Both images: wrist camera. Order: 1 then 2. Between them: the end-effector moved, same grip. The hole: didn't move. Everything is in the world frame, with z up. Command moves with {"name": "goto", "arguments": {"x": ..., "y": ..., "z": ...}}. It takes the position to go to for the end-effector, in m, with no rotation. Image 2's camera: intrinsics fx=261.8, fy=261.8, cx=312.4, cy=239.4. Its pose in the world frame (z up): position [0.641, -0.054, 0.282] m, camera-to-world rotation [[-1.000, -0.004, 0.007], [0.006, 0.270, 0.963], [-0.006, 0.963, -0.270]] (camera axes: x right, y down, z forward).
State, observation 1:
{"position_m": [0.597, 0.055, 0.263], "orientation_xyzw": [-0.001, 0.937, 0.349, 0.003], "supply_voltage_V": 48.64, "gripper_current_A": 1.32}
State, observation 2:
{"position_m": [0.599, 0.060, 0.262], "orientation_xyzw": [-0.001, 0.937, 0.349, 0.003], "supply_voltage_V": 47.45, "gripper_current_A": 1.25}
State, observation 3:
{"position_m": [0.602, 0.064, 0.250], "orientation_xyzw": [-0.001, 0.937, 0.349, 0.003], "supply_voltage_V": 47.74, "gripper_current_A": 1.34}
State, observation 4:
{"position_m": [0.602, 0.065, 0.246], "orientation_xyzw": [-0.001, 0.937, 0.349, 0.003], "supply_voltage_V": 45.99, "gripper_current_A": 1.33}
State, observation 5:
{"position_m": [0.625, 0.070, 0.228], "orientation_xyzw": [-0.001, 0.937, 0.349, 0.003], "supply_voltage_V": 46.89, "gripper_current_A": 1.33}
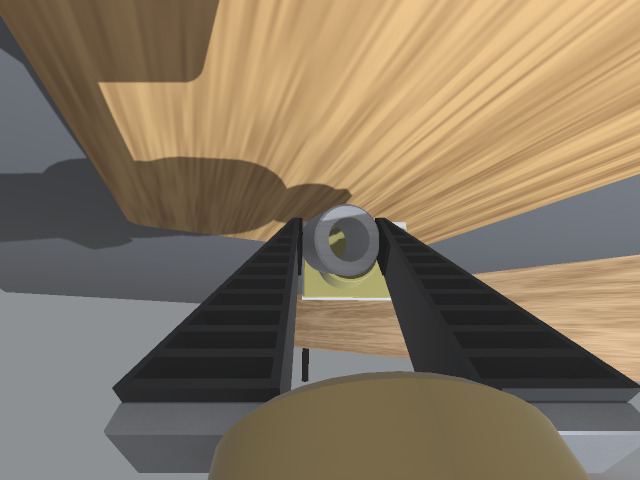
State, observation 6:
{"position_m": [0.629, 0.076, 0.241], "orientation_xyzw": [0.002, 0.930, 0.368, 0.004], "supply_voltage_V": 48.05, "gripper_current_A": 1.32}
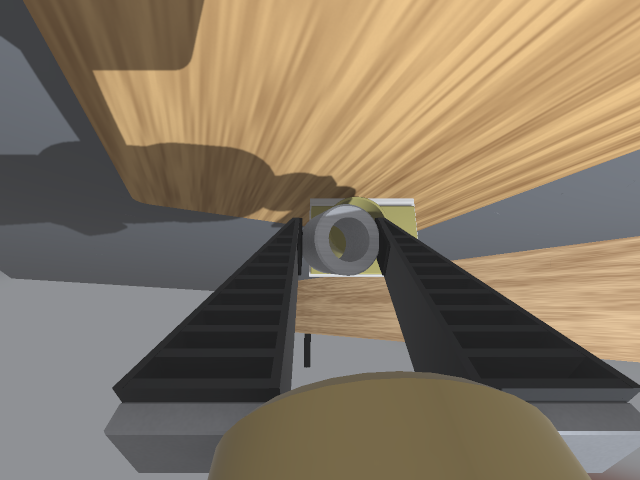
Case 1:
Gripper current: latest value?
1.32 A
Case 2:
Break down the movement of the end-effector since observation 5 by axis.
[0.004, 0.006, 0.013]
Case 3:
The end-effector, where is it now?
[0.629, 0.076, 0.241]
